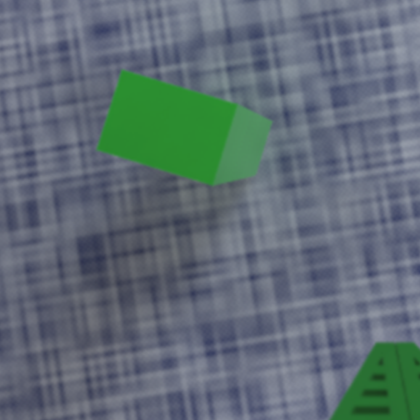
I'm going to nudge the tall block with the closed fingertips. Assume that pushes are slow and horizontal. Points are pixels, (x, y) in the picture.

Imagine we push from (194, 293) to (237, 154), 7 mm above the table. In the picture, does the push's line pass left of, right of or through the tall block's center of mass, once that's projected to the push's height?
Right of it

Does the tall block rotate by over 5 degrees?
Yes
